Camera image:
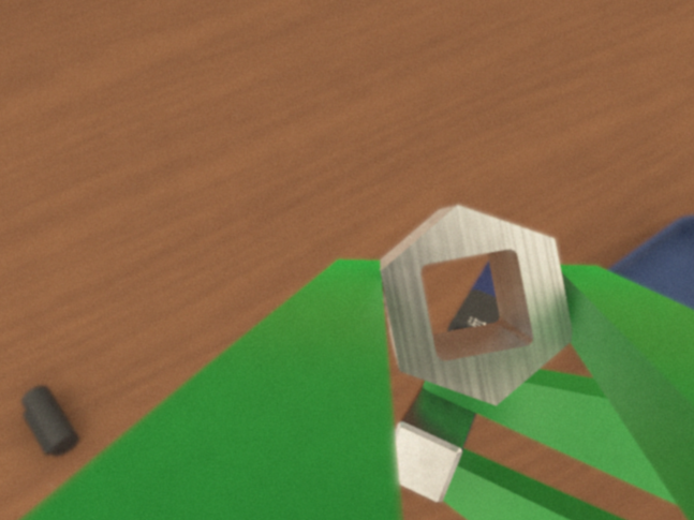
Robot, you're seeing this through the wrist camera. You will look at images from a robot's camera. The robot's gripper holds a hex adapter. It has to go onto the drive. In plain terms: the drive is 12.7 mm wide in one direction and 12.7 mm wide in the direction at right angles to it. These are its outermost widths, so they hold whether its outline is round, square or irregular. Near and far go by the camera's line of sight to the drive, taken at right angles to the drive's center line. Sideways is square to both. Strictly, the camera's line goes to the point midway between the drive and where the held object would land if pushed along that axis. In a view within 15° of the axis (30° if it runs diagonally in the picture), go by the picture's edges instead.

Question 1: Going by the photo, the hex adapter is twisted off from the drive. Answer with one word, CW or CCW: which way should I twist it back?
CW

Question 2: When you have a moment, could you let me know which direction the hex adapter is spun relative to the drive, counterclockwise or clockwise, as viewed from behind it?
Counterclockwise

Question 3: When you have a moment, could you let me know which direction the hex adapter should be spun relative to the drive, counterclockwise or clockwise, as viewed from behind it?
Clockwise

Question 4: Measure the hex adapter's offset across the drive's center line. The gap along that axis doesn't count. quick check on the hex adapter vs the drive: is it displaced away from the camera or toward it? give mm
toward the camera, 36 mm

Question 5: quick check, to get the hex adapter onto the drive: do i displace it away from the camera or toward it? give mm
away from the camera, 36 mm

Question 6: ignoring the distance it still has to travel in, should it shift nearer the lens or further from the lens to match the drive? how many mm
further from the lens, 36 mm

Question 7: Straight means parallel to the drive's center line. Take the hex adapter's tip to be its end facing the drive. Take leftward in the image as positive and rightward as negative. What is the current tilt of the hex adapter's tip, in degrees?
10°

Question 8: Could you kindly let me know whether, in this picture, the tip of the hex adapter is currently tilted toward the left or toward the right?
The tip is tilted toward the left.

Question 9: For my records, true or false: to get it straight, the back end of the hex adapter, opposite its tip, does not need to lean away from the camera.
False

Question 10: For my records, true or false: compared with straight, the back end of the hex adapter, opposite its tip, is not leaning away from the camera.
True

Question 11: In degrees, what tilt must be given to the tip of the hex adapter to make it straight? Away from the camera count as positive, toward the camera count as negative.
-19°
